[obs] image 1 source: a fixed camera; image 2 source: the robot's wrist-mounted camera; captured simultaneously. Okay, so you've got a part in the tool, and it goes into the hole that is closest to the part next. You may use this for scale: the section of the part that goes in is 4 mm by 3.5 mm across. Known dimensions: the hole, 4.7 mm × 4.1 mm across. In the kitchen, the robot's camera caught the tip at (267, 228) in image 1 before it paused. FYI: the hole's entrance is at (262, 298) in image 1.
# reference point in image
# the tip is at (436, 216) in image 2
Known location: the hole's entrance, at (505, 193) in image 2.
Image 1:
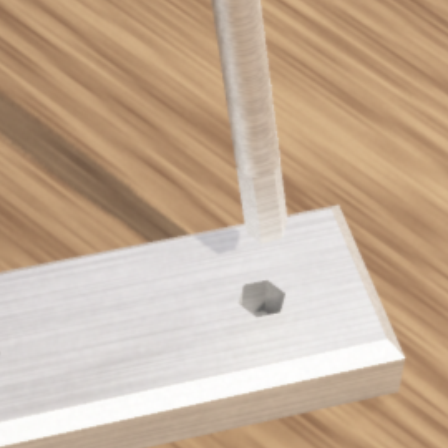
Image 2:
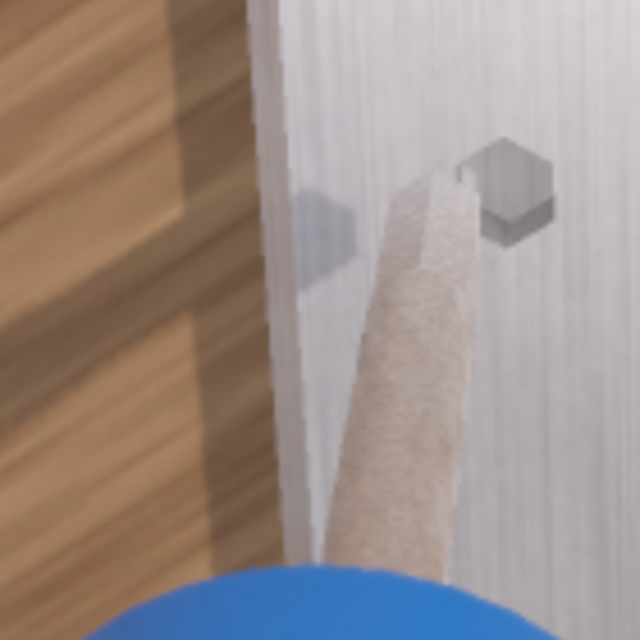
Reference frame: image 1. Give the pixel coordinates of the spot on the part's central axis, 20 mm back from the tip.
(247, 85)
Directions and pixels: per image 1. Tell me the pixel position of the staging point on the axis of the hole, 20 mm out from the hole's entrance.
(277, 158)
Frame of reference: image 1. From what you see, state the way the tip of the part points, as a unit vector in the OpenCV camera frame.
[0.07, 0.58, 0.81]
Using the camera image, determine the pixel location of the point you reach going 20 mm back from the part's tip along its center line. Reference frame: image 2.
(402, 445)
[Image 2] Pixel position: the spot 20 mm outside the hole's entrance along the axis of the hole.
(488, 320)
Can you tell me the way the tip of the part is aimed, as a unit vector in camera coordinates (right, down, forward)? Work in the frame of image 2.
[0.01, -0.57, 0.82]
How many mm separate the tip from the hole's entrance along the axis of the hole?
7 mm
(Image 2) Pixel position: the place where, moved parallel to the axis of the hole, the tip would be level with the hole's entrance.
(445, 175)
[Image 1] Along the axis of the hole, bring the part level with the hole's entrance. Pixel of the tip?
(261, 277)
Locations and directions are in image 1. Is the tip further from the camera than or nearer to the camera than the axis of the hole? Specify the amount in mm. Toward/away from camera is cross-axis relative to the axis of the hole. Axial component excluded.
Further, 3 mm
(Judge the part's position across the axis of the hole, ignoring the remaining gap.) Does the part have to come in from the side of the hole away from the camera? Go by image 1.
Yes
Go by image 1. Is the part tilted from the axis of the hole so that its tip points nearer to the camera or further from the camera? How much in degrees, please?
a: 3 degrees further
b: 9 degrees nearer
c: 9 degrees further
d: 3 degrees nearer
a
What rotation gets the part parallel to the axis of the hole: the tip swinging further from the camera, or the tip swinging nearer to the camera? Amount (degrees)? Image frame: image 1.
Nearer, 3 degrees
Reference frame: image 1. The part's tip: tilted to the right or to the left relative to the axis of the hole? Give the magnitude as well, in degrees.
Right, 9 degrees
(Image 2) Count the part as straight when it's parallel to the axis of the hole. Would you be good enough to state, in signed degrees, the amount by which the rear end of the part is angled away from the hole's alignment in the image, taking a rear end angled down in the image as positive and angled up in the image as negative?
+9°
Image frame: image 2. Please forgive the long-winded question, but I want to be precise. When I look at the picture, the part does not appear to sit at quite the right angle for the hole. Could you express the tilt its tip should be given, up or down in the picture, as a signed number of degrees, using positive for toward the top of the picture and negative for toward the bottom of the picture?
-9°
